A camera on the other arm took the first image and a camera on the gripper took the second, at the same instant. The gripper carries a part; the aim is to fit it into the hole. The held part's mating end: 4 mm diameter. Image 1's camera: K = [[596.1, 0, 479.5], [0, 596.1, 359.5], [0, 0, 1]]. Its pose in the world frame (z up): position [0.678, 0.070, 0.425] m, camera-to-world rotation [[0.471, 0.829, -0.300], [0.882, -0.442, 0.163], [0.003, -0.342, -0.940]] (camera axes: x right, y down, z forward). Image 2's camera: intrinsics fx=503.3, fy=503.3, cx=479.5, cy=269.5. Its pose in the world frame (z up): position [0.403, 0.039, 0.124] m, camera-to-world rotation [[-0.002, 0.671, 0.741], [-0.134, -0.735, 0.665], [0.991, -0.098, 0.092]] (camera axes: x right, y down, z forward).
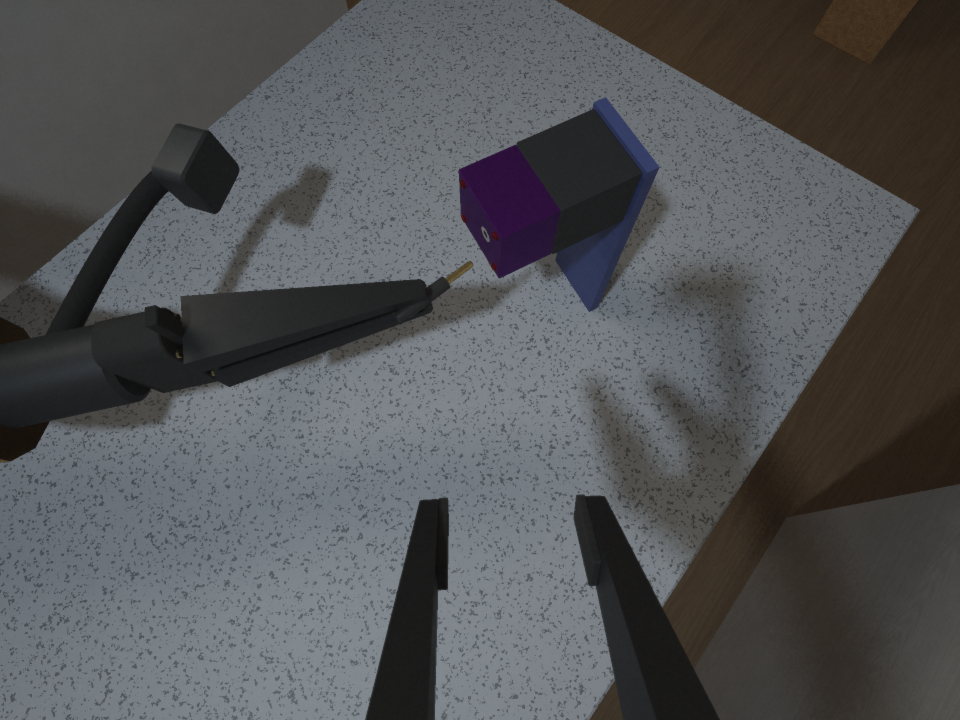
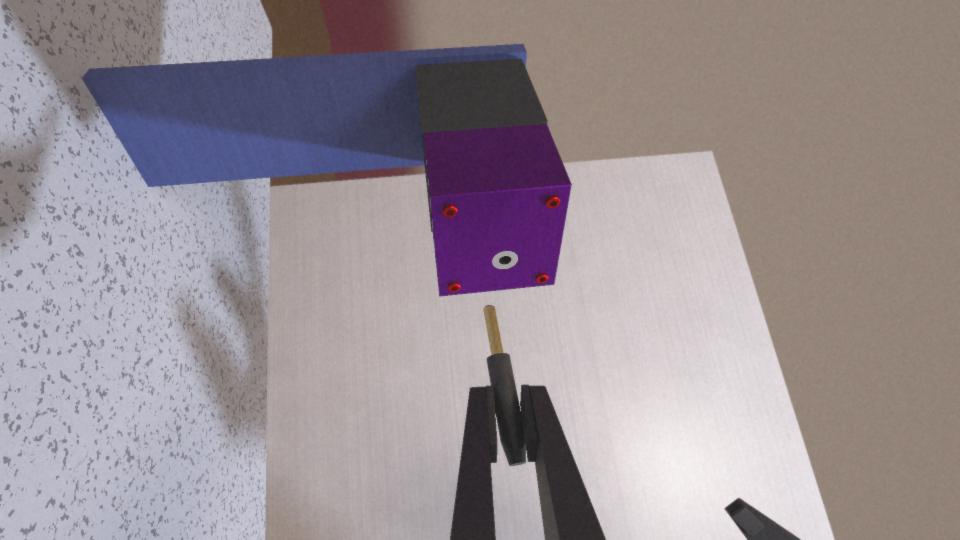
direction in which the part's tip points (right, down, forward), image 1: [0.76, -0.60, 0.25]
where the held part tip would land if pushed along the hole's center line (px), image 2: (483, 278)
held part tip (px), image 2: (488, 306)
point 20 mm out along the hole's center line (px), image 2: (515, 305)

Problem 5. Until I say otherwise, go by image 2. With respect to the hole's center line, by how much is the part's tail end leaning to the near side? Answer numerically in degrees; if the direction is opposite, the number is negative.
-13
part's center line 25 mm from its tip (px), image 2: (501, 378)

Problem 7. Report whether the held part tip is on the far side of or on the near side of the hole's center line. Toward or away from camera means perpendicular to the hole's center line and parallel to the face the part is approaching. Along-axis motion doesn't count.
far side
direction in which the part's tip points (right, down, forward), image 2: [-0.16, -0.86, 0.48]
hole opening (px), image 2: (505, 260)
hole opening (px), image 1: (485, 234)
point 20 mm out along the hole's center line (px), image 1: (452, 249)
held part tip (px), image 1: (471, 263)
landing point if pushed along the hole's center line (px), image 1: (492, 253)

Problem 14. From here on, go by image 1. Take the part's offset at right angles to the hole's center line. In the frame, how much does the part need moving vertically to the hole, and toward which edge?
11 mm, toward the top edge

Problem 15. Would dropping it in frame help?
No
